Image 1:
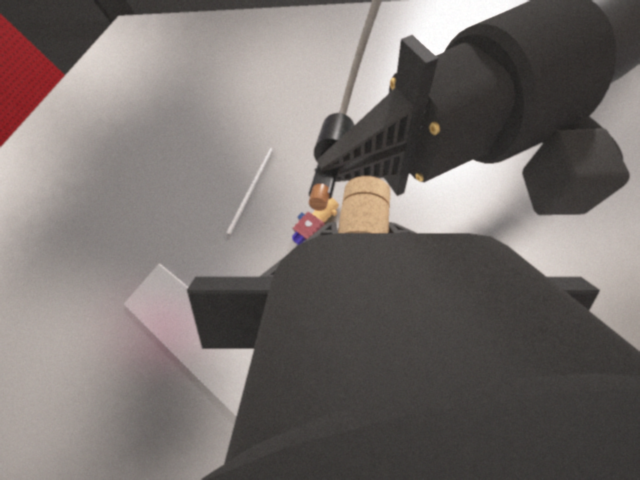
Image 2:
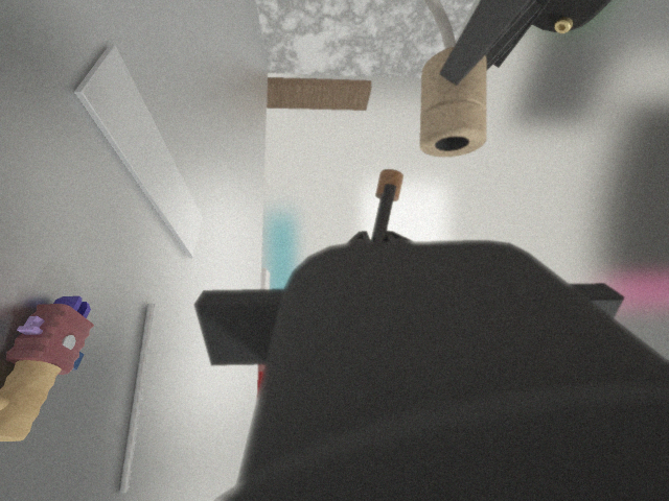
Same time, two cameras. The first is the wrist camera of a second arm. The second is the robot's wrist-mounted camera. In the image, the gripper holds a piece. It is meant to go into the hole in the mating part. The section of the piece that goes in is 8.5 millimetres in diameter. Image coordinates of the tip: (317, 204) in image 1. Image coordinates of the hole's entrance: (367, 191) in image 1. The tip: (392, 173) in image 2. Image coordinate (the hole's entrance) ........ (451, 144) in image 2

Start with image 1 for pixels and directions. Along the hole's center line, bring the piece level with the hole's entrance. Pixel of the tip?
(317, 207)

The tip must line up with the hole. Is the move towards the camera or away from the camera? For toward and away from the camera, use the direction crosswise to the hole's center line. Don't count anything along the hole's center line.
Towards

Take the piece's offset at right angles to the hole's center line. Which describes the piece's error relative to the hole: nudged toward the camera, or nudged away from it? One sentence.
It's nudged away from the camera.

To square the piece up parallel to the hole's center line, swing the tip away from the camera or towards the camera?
Away

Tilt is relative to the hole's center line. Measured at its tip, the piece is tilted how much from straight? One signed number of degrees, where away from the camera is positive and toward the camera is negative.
-10°

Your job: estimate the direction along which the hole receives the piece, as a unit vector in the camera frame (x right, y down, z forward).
[-0.16, 0.87, -0.46]

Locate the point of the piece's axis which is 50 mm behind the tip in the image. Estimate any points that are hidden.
(335, 140)

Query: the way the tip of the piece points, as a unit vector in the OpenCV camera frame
[-0.19, 0.77, -0.60]

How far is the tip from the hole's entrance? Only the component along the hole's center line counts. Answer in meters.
0.0015 m

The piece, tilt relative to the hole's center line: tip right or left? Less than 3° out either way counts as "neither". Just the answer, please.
neither

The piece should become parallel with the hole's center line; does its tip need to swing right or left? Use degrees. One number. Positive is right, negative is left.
+2

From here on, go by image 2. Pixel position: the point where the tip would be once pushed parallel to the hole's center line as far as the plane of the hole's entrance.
(392, 169)

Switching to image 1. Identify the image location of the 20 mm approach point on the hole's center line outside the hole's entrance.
(371, 154)

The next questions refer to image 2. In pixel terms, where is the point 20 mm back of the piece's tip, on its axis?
(380, 227)

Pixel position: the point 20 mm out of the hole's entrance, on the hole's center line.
(450, 212)

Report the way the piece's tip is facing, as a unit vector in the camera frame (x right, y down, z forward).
[0.23, -0.97, 0.12]
